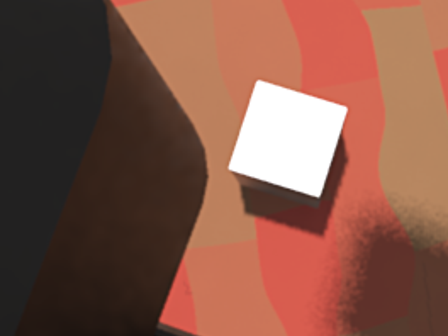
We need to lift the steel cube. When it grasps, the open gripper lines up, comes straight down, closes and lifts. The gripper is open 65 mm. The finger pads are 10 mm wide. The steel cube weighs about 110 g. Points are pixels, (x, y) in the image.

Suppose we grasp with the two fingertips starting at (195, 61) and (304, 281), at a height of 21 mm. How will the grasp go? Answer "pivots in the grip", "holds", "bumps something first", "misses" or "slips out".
slips out
